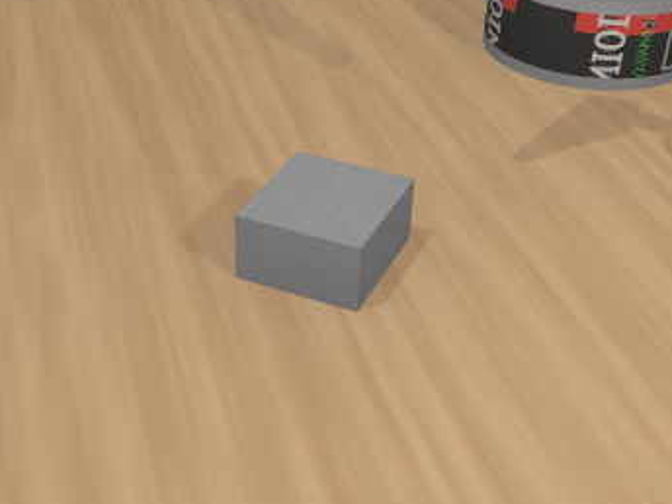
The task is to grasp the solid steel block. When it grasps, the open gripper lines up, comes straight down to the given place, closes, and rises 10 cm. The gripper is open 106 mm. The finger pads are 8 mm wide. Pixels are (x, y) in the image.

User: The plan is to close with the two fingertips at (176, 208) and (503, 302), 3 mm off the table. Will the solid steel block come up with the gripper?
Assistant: Yes
